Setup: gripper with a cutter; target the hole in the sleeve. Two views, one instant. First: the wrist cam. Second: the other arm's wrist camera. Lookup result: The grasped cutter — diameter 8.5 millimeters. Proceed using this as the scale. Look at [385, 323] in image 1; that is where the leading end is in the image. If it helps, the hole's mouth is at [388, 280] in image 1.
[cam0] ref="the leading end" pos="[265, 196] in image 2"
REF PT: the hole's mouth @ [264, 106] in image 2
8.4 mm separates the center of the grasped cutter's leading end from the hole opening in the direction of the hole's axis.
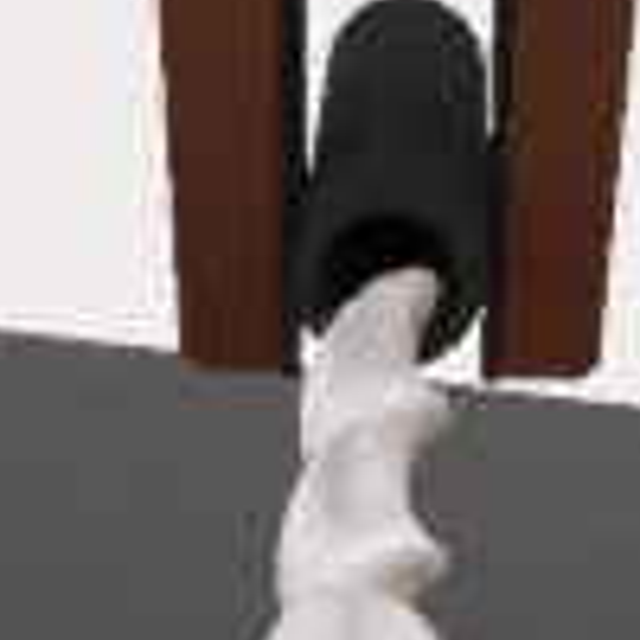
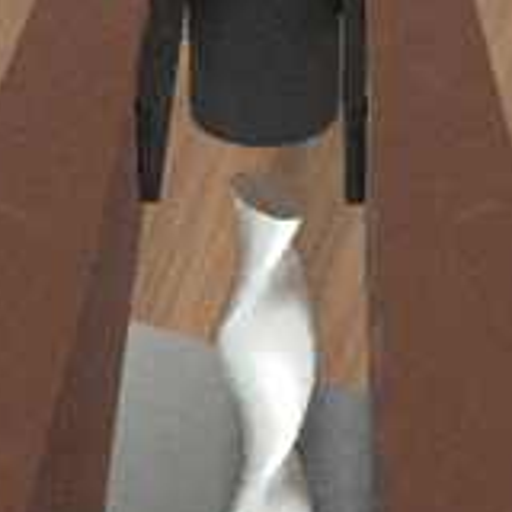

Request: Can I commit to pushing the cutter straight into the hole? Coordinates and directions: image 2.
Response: Yes. It's lined up and straight, so guide it straight in.
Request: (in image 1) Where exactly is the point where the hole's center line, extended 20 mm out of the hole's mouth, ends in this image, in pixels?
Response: [379, 390]
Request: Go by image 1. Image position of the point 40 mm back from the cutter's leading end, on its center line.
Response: [361, 586]
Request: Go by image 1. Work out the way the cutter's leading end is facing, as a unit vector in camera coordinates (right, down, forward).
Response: [-0.01, -0.44, 0.90]
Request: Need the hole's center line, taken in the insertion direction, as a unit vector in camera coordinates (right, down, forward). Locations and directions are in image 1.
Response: [-0.01, -0.44, 0.90]
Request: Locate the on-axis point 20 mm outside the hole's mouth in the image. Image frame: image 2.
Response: [265, 311]
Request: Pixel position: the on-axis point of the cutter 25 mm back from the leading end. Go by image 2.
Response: [266, 437]
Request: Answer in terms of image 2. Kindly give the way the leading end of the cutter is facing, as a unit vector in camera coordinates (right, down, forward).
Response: [0.01, -0.92, -0.38]
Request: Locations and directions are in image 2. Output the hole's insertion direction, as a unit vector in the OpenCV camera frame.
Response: [0.01, -0.92, -0.38]
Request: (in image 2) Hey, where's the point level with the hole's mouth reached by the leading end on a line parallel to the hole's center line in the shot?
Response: [264, 106]
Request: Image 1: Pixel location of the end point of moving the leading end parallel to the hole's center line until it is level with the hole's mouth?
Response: [388, 279]
